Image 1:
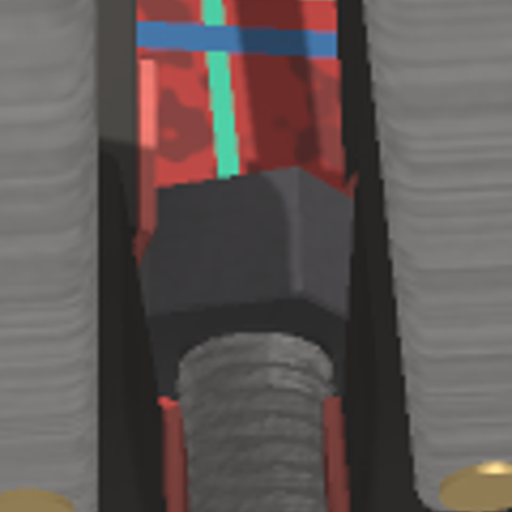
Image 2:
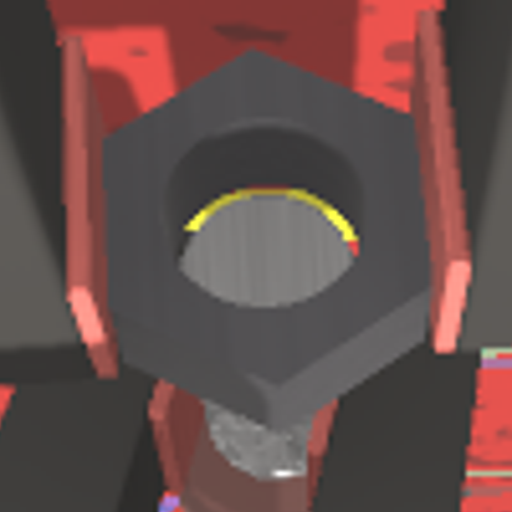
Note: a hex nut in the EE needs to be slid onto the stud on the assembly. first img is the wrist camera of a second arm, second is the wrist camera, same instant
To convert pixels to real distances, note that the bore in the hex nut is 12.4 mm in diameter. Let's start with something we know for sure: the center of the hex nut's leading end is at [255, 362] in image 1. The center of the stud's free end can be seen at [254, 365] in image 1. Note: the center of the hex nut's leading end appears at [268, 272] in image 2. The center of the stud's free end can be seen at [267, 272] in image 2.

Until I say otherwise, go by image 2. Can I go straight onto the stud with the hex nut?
Yes. It's lined up and straight, so slide it straight on.
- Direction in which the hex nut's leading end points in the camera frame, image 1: [0.02, 0.95, -0.32]
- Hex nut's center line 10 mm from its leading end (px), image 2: [264, 211]
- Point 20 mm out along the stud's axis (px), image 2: [258, 140]
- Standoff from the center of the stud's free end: 0 mm
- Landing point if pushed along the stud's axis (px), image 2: [268, 273]
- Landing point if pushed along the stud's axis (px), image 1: [255, 364]
